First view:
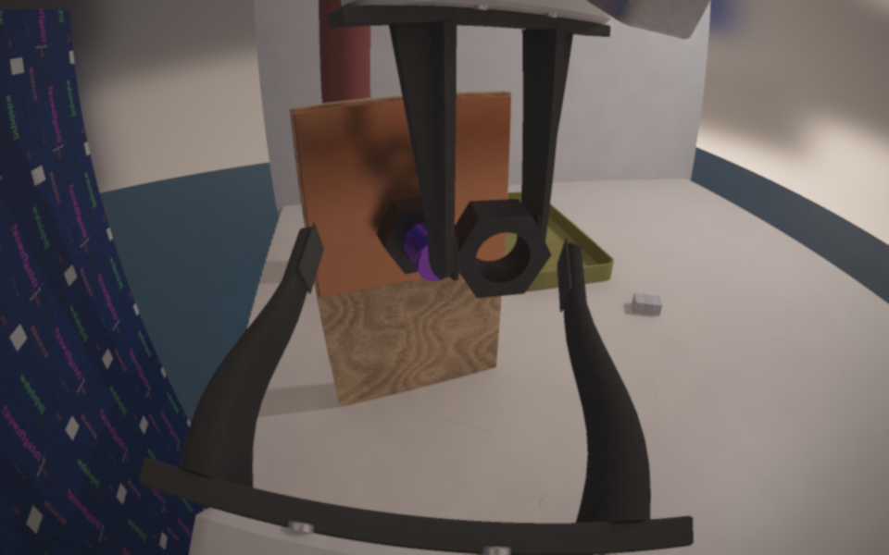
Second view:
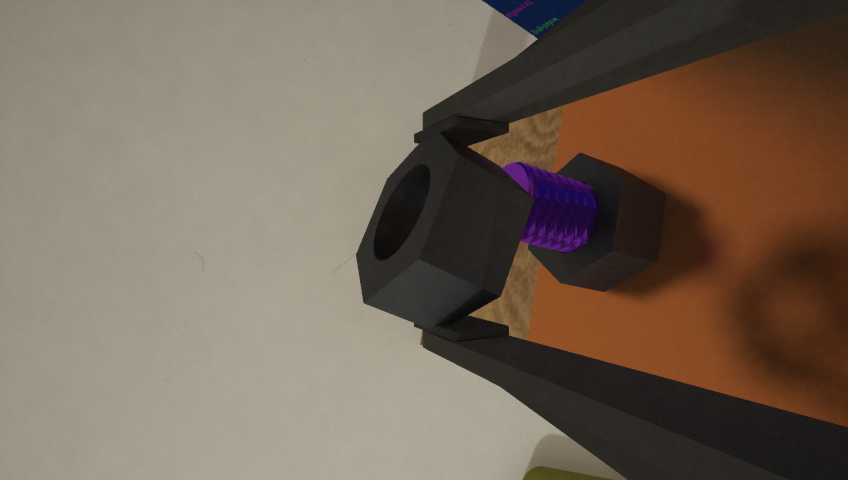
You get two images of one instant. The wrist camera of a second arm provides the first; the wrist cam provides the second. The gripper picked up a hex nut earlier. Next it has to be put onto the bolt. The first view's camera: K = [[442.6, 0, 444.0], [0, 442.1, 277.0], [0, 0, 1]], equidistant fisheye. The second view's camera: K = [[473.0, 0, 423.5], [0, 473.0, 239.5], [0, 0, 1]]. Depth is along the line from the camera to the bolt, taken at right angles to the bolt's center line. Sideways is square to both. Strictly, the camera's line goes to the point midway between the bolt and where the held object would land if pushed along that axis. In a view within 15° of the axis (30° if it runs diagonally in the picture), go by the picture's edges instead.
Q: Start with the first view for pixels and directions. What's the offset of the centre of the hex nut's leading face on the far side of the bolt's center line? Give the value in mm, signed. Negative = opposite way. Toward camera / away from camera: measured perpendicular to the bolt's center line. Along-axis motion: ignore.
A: -4
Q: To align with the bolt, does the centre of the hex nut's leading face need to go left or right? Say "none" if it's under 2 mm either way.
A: left
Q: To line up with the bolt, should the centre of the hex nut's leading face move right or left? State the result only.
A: left
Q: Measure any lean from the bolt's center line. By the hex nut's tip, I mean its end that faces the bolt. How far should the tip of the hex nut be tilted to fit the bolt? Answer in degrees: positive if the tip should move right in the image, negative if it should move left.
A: -10.1°
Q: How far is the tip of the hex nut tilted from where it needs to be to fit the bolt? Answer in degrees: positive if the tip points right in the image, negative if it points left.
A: +10.1°
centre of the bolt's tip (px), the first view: (438, 262)
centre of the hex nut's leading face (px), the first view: (492, 238)
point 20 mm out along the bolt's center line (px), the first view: (453, 280)
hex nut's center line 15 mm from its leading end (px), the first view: (500, 252)
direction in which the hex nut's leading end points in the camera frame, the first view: [-0.15, -0.50, 0.85]
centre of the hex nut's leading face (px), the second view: (470, 246)
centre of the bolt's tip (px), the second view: (504, 198)
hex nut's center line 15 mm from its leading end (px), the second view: (419, 221)
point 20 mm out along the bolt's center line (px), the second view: (449, 181)
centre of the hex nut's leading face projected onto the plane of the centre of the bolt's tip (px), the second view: (538, 261)
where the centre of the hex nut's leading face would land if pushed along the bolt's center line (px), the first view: (473, 221)
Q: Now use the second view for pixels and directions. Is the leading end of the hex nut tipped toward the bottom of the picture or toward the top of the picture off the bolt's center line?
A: down
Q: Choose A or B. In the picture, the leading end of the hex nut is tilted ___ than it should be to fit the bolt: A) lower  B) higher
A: A
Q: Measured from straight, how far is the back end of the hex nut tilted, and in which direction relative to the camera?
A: 3.1°, away from the camera
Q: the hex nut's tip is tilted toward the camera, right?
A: yes
